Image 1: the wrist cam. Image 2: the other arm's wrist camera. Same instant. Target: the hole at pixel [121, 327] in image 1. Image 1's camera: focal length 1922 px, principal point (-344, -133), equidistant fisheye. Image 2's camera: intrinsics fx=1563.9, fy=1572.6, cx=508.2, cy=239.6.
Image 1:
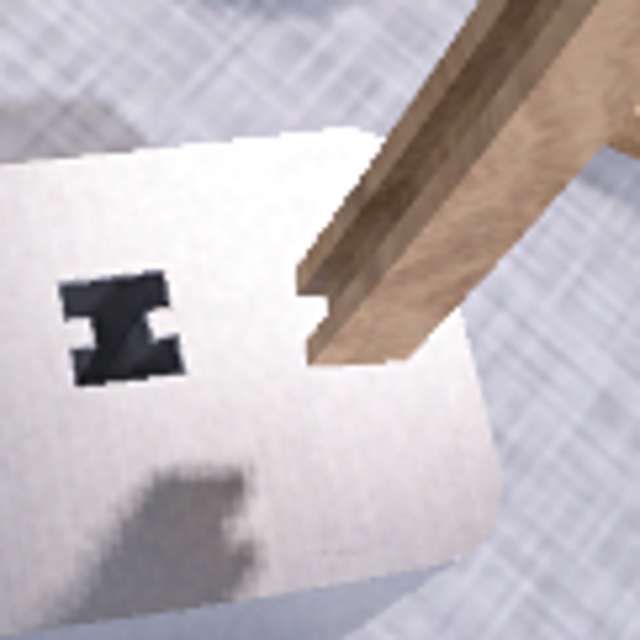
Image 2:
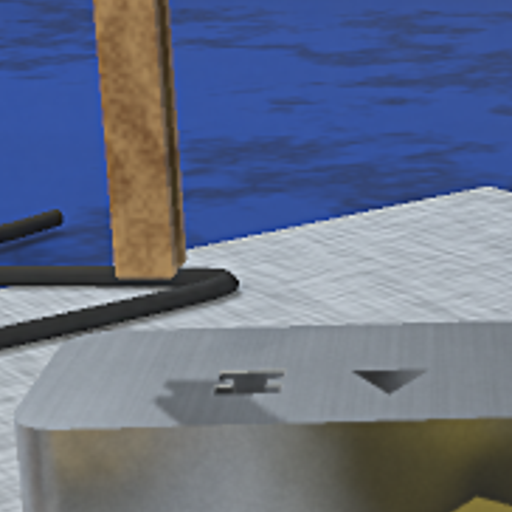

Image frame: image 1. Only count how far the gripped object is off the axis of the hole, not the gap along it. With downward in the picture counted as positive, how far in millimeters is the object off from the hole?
+5.7 mm
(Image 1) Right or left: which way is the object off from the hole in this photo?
It's off to the right.
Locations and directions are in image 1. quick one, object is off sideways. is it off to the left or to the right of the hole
to the right
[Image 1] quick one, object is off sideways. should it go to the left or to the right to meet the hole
to the left
